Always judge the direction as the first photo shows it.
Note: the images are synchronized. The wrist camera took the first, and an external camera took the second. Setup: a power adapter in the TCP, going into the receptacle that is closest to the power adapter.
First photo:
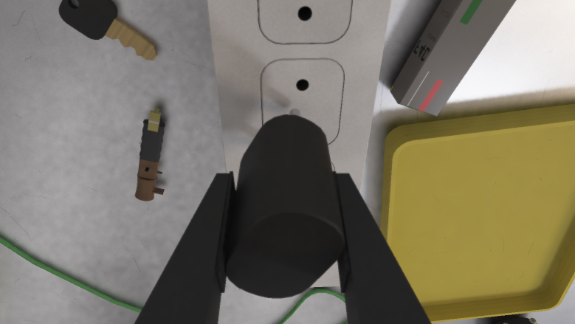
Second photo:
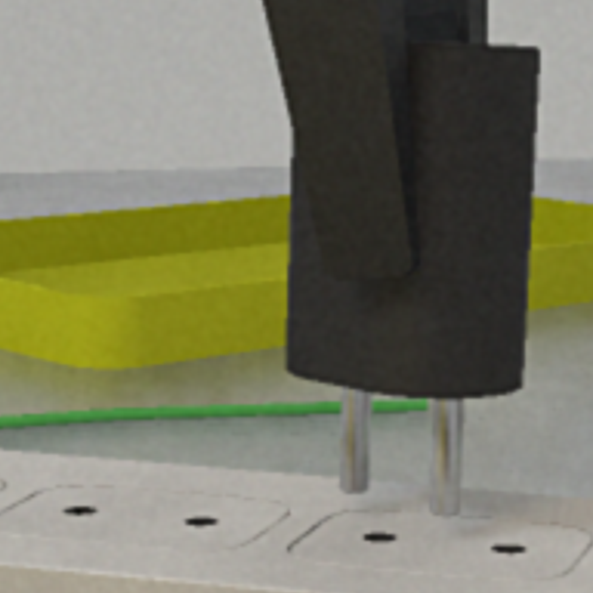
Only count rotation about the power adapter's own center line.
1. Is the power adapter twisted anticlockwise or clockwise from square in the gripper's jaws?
Clockwise
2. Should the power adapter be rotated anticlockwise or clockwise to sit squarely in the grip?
Anticlockwise
